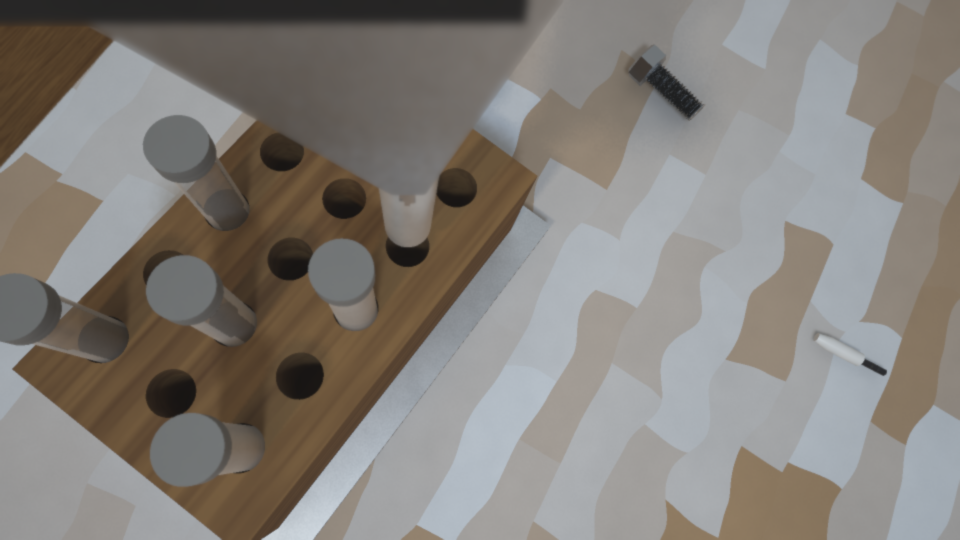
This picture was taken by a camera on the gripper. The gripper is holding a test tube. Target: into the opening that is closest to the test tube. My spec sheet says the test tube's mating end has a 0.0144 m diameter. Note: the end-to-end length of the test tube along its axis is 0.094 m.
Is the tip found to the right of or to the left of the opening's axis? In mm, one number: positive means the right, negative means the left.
0
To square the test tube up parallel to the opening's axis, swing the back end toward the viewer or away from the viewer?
away
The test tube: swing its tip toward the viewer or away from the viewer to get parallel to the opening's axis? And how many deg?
toward, 6°
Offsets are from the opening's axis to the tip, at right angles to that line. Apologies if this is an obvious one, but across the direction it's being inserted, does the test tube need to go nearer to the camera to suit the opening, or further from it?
further
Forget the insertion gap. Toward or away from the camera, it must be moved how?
Away from the camera
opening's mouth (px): [407, 246]
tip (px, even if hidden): [407, 225]
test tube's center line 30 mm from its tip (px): [407, 200]
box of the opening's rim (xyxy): [385, 225, 429, 267]
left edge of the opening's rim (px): [385, 245]
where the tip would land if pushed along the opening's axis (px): [407, 249]
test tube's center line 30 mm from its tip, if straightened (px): [408, 189]
